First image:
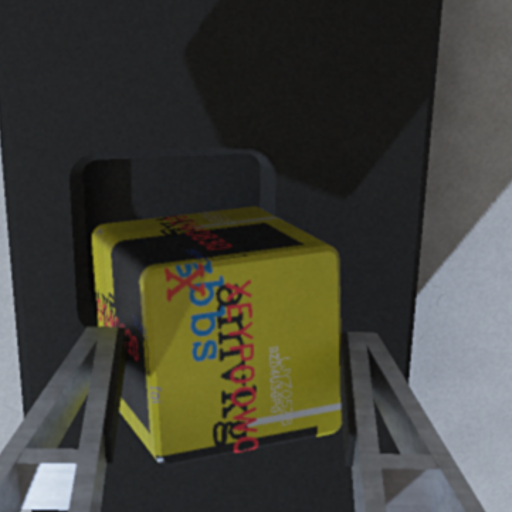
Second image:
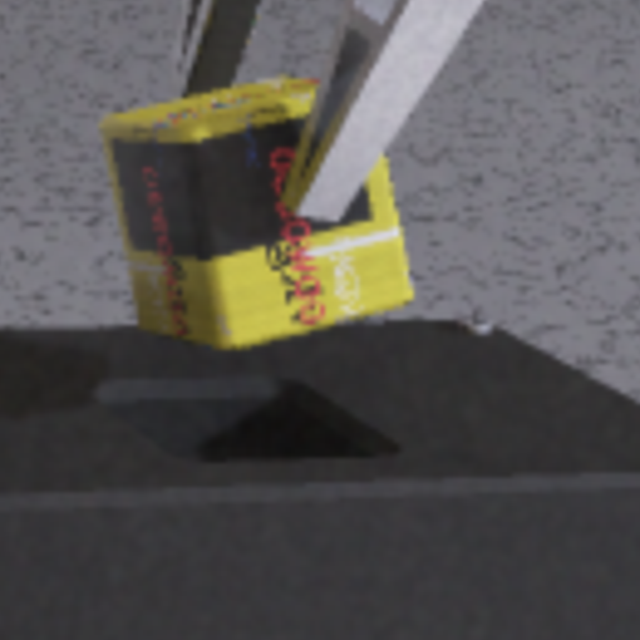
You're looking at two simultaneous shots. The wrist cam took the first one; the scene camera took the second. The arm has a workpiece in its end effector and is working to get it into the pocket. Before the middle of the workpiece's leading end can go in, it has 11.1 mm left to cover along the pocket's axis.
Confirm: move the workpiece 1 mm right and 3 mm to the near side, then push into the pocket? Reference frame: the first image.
No. Swing the workpiece's back end 14° left and 10° to the far side, pivoting on its leading end. Then make that move, and push it straight in.
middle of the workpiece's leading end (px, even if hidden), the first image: (183, 300)
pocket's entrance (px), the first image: (175, 242)
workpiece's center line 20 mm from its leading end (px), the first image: (237, 346)
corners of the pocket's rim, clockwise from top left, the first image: (82, 165), (263, 158), (259, 312), (90, 323)
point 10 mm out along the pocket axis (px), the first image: (183, 277)
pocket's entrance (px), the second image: (239, 417)
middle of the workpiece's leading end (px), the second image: (273, 318)
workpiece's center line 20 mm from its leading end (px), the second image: (238, 135)
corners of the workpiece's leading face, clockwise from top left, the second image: (142, 331), (315, 287), (413, 303), (228, 351)
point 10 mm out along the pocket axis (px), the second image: (249, 327)
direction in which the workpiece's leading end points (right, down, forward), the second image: [0.20, 0.98, 0.06]
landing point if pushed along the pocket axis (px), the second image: (263, 416)
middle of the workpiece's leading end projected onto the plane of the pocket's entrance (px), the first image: (174, 260)
